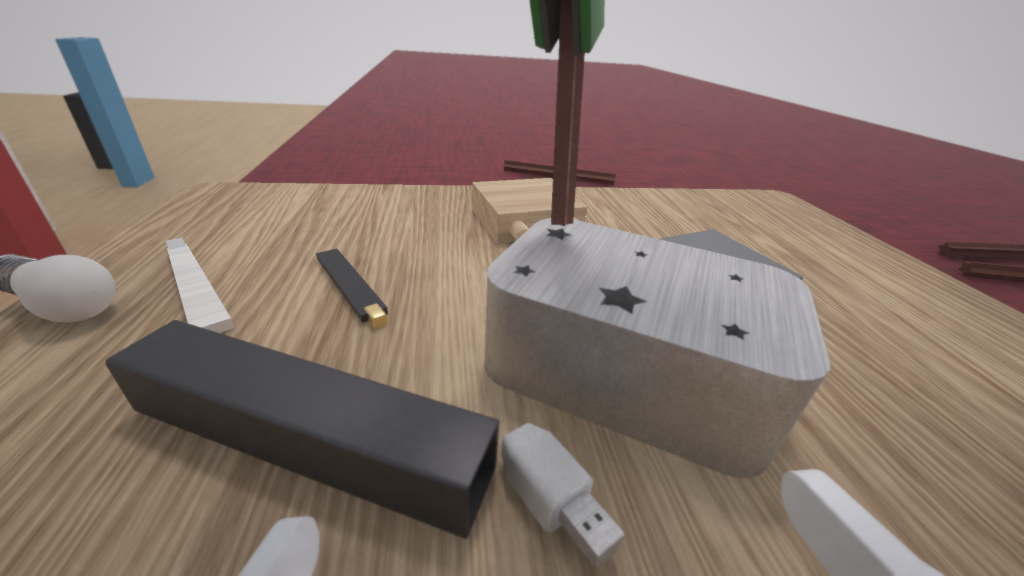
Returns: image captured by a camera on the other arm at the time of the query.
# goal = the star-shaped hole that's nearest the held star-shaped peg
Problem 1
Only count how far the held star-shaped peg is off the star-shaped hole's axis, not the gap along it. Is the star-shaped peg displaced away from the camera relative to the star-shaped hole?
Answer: Yes
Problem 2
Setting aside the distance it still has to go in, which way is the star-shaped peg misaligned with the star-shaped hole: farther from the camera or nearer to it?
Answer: Farther
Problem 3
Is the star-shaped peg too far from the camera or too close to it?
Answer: Too far from the camera, by 1.4 mm.
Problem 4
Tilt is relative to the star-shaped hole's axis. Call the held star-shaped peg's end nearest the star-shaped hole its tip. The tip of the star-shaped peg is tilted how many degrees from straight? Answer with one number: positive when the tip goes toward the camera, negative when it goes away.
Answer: +8°
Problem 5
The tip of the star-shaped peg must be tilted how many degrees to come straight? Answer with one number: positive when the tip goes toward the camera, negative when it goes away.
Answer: -8°
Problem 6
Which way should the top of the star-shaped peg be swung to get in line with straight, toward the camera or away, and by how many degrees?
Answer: Toward the camera, 8°
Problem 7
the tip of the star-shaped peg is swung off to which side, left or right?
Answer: right
